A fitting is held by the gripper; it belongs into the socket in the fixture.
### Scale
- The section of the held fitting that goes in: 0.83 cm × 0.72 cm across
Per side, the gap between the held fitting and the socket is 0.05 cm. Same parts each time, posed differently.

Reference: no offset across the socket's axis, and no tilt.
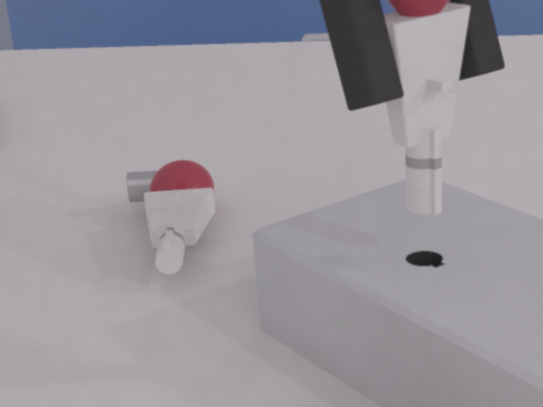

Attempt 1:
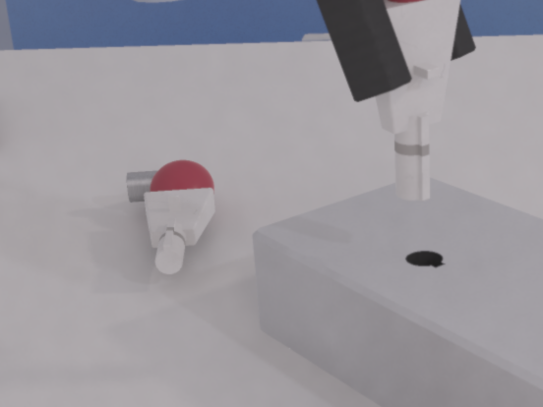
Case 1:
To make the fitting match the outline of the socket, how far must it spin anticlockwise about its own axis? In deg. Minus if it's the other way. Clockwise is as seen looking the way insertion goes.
5.1
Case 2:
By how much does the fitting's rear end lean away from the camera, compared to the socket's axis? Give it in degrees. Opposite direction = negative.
-2.5
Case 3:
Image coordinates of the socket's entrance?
(424, 258)
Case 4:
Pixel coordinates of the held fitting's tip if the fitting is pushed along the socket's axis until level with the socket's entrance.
(414, 259)
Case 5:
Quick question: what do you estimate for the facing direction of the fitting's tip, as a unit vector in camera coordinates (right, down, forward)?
[0.06, 0.90, 0.44]

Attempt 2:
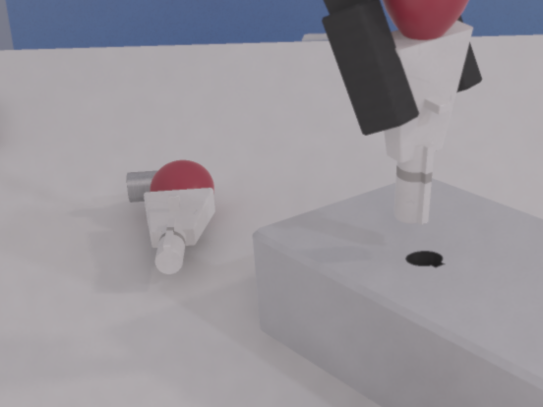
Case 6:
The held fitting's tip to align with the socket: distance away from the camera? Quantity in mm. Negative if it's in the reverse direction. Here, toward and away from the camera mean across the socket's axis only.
-4.3
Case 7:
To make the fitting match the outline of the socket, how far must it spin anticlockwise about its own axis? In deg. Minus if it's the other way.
-0.9
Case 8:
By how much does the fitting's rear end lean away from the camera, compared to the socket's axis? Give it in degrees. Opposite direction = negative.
-7.5
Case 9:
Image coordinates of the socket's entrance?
(424, 258)
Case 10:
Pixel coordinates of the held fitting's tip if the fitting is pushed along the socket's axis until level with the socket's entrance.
(410, 250)
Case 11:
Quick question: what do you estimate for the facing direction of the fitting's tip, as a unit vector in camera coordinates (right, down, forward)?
[-0.01, 0.85, 0.52]

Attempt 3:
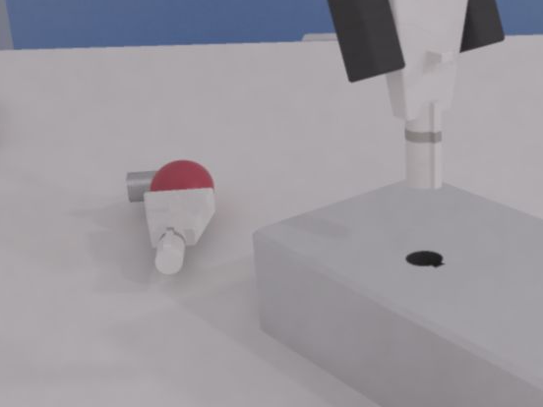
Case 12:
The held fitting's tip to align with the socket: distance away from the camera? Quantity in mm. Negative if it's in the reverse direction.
0.0
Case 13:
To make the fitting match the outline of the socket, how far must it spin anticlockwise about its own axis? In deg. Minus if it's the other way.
0.0
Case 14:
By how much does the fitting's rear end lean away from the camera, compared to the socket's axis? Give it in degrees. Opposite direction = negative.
0.1
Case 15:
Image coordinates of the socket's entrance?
(424, 258)
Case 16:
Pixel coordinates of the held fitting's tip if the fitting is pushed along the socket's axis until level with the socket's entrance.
(424, 258)
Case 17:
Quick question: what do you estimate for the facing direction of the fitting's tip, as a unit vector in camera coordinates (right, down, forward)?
[0.06, 0.92, 0.40]

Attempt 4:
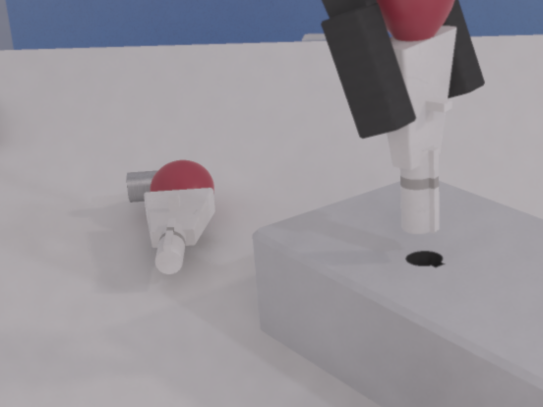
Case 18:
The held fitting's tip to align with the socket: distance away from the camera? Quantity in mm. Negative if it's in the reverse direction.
-1.6
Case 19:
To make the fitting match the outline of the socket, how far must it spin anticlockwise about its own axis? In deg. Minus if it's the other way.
-16.5
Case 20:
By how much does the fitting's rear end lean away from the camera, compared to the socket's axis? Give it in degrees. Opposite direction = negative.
0.0
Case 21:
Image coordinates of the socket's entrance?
(424, 258)
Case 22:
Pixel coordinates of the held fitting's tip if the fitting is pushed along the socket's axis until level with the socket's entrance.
(418, 255)
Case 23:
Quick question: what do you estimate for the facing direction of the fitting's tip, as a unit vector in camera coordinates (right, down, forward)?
[0.06, 0.92, 0.40]

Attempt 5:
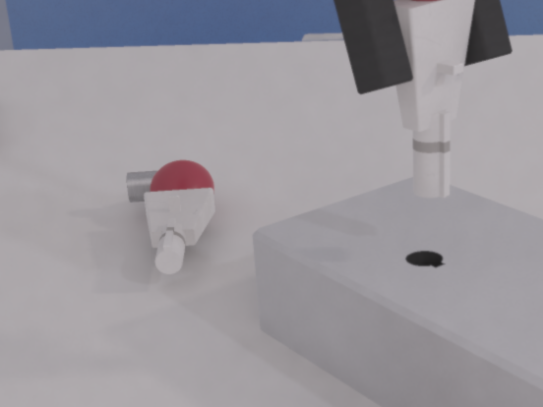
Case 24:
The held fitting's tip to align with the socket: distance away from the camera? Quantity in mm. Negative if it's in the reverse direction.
-4.1
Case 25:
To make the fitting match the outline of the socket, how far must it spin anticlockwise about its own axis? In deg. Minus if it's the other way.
-7.0
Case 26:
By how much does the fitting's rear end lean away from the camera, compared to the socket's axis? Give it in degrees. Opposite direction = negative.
-0.1
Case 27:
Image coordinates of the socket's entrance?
(424, 258)
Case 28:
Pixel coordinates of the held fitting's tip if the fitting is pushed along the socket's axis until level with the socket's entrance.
(430, 250)
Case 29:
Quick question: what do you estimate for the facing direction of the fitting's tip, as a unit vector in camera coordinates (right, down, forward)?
[0.05, 0.92, 0.40]

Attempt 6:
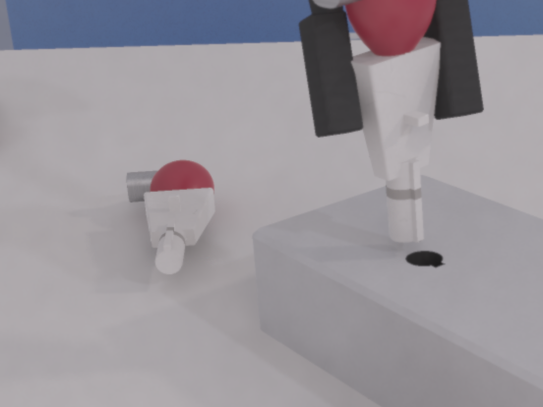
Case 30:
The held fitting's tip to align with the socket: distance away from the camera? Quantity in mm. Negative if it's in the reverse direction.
-4.6
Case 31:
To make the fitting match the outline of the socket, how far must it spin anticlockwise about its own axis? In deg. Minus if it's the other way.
-2.3
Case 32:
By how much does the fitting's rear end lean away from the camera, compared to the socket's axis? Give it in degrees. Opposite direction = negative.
-1.6
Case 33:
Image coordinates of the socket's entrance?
(424, 258)
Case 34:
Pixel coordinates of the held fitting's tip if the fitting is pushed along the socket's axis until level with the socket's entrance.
(406, 250)
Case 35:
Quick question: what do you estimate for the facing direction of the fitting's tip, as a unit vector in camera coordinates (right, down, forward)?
[0.10, 0.90, 0.42]

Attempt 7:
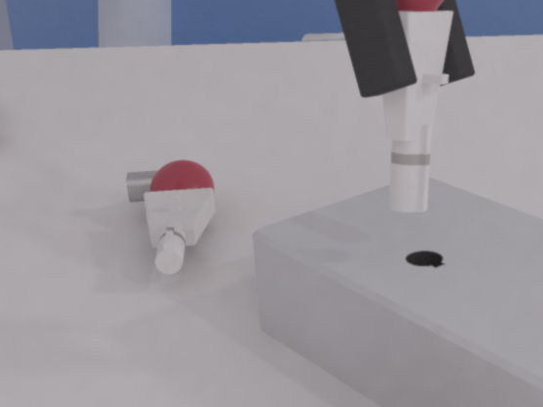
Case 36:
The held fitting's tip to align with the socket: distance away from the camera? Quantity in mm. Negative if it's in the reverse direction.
-2.7
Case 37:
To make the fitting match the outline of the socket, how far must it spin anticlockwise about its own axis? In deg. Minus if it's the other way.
-21.0
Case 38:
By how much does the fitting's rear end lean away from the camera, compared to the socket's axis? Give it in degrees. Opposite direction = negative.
10.8
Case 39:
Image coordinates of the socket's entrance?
(424, 258)
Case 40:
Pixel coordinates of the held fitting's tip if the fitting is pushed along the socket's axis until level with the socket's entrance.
(406, 253)
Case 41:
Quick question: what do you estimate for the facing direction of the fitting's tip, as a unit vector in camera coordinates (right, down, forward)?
[-0.03, 0.97, 0.23]
